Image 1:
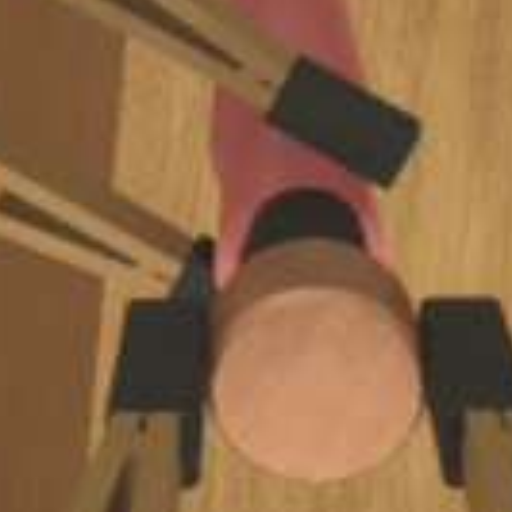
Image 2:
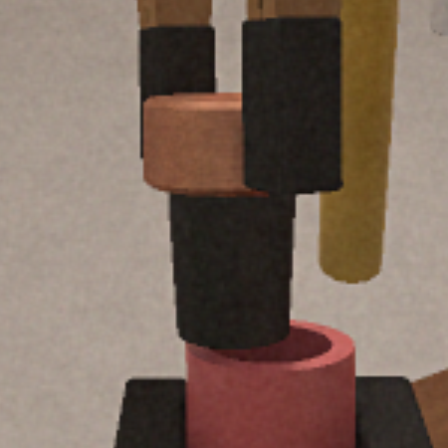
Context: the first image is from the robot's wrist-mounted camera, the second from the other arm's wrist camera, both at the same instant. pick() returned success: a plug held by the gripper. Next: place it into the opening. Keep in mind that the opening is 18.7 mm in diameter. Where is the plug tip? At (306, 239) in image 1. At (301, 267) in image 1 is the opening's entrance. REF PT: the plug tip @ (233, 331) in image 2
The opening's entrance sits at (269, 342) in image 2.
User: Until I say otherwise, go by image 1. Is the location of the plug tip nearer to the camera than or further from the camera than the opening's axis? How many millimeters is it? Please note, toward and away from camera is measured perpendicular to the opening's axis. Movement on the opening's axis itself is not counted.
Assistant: Nearer, 5.8 mm
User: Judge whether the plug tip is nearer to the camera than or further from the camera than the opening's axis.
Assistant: Nearer
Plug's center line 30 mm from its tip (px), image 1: (315, 367)
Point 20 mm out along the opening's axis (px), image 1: (306, 348)
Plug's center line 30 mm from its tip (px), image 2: (231, 129)
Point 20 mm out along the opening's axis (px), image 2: (268, 209)
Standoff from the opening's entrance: 2.3 mm
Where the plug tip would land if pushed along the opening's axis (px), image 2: (233, 347)
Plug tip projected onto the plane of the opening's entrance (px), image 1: (305, 231)
